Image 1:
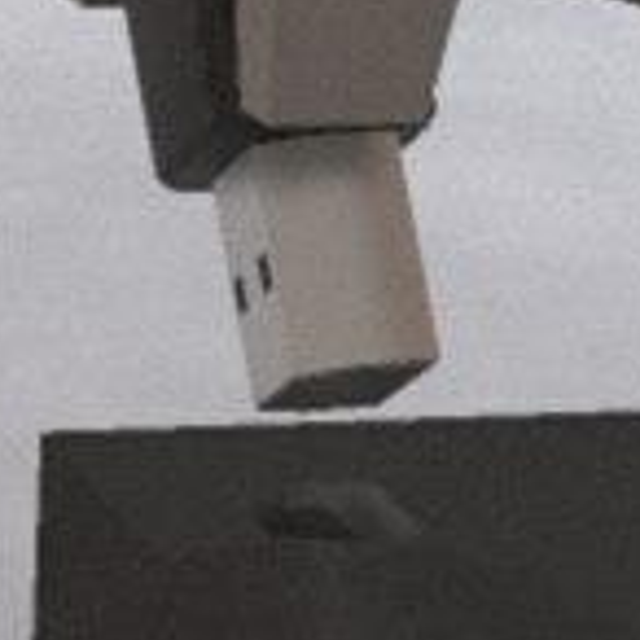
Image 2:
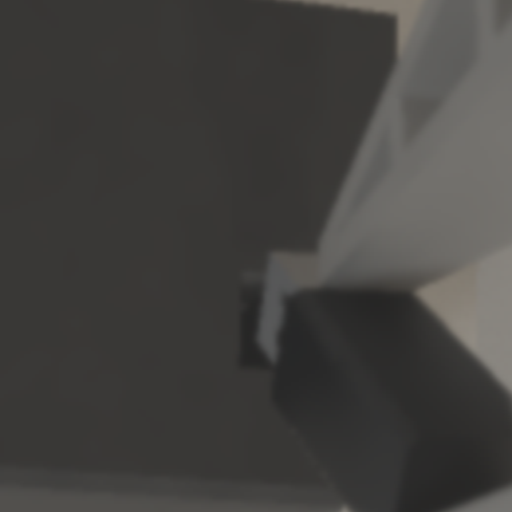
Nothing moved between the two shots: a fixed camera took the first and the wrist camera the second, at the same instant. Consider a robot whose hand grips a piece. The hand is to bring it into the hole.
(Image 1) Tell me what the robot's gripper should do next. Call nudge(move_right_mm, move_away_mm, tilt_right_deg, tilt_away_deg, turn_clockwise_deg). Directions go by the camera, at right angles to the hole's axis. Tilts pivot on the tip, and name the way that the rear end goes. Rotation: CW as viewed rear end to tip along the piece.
nudge(-0.4, 0.8, 14, -30, 3)
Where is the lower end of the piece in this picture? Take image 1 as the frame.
(343, 391)
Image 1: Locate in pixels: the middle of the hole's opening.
(326, 512)
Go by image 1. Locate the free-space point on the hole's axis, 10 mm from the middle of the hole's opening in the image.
(339, 317)
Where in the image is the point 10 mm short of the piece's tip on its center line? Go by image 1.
(305, 195)
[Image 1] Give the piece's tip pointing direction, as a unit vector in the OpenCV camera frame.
[0.19, 0.98, -0.10]
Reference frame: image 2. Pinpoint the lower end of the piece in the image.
(303, 297)
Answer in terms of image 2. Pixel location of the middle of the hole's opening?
(282, 323)
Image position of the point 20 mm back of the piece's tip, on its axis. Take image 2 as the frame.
(377, 388)
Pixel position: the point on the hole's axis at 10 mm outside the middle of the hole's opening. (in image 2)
(316, 299)
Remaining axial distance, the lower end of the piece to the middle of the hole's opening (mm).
7 mm
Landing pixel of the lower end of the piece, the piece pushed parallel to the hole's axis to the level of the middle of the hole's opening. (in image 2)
(281, 313)
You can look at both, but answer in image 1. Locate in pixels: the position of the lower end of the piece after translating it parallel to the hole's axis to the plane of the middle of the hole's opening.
(335, 518)
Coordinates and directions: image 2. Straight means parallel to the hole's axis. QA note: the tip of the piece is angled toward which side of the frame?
Left
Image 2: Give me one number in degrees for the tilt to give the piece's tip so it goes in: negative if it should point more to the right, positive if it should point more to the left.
-2°
